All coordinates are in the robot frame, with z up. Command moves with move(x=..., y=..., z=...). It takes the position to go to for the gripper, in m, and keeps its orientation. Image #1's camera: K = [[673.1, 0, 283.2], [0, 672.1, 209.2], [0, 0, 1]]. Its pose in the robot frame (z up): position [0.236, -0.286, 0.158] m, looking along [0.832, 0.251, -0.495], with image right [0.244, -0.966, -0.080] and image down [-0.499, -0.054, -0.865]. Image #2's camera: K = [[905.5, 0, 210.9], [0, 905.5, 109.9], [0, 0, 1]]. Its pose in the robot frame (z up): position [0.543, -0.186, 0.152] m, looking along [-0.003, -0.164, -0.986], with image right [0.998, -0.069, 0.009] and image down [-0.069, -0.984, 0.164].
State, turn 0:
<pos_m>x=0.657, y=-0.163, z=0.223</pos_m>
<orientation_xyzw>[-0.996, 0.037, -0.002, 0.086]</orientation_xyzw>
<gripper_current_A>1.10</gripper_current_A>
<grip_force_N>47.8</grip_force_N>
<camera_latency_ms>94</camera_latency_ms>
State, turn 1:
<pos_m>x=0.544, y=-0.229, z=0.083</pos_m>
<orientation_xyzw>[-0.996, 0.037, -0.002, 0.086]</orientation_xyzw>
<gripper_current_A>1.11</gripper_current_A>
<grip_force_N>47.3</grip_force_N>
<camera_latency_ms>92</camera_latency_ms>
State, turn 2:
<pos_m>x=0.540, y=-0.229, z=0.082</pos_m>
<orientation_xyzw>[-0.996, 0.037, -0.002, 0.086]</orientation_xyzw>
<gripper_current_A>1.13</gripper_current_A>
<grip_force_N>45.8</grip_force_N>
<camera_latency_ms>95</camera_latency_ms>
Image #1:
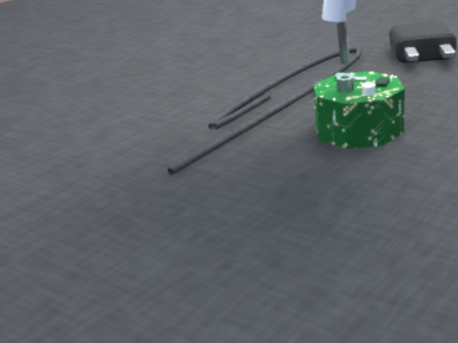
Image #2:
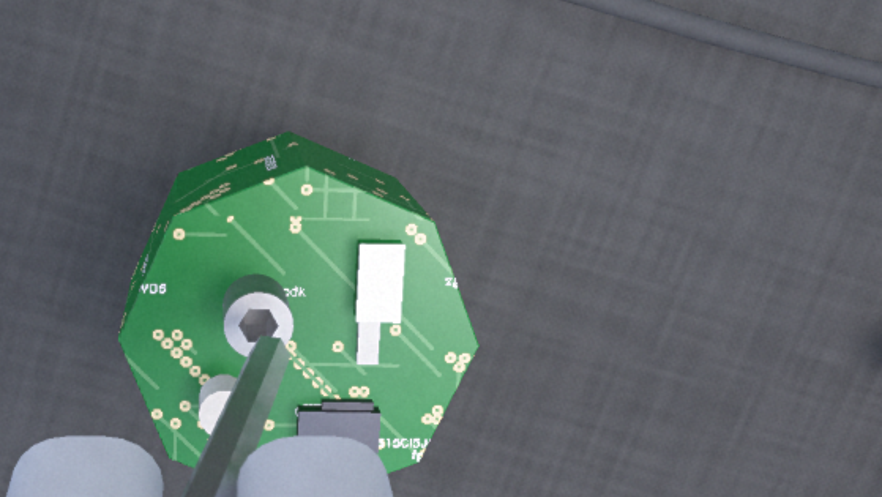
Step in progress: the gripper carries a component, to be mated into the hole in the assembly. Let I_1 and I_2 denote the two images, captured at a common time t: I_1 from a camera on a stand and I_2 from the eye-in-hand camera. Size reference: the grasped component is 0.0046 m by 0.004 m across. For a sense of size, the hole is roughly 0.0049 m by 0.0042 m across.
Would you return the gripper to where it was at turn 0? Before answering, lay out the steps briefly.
Now at x=0.540, y=-0.229, z=0.082
Move by x=0.117, y=0.066, z=0.141
x: 0.540 + 0.117 = 0.657
y: -0.229 + 0.066 = -0.163
z: 0.082 + 0.141 = 0.223
Final answer: move(x=0.657, y=-0.163, z=0.223)
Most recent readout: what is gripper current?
1.13 A
